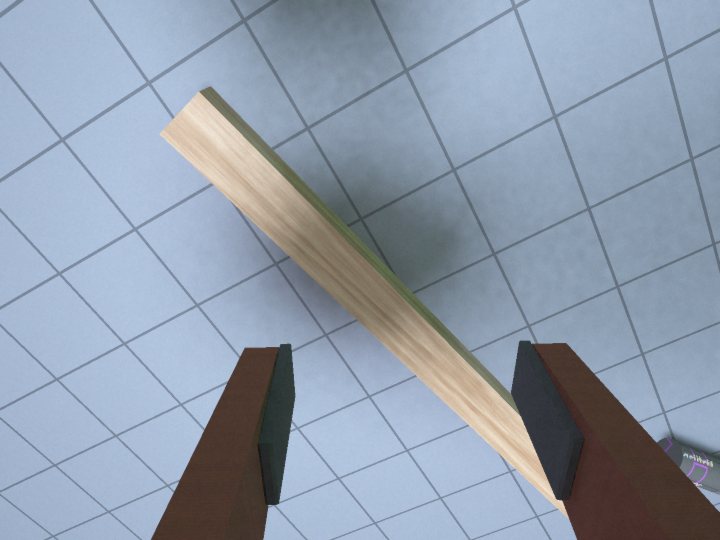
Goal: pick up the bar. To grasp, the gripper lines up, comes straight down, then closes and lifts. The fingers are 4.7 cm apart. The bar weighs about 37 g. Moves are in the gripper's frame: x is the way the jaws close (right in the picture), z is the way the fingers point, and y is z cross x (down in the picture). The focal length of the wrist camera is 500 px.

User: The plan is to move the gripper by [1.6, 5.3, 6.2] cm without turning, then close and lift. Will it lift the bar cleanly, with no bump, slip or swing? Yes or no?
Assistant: No
